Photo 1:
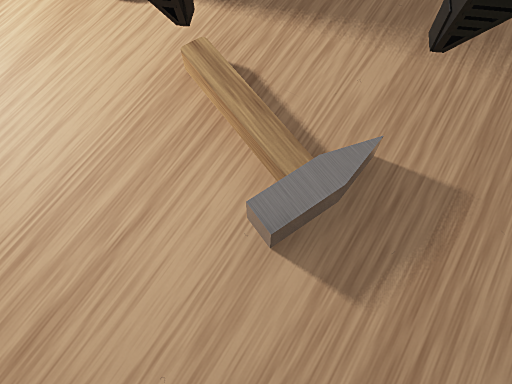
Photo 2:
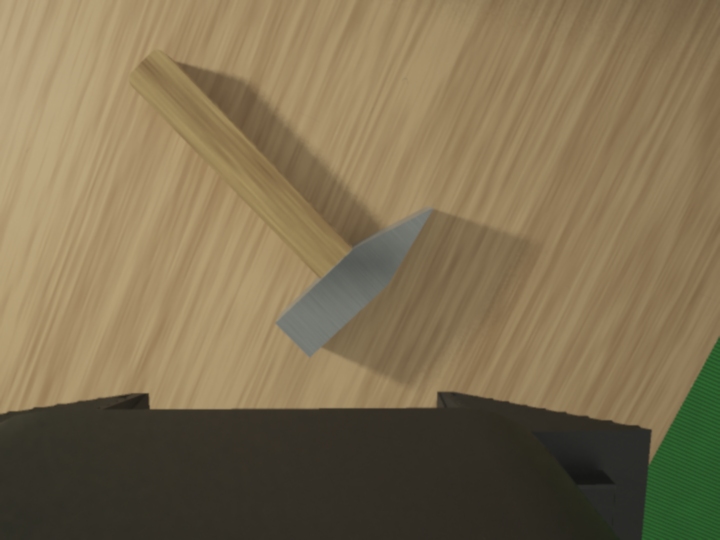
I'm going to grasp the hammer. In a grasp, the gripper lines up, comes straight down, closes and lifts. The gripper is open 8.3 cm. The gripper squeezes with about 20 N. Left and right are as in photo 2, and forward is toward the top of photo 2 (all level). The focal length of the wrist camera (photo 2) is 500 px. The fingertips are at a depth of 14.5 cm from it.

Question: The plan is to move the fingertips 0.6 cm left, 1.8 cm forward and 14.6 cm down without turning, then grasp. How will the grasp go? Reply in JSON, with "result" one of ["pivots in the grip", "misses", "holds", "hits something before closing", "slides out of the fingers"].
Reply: {"result": "hits something before closing"}

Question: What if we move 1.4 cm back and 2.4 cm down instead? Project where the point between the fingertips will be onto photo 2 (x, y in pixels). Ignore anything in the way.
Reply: [303, 415]

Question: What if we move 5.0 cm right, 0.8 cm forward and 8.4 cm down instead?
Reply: [422, 313]

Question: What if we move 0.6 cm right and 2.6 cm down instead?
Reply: [318, 375]

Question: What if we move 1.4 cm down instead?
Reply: [298, 388]

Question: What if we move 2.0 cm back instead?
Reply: [295, 471]

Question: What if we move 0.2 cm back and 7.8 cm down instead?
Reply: [313, 339]

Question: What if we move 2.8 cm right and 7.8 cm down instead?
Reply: [374, 333]

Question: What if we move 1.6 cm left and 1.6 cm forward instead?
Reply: [238, 353]
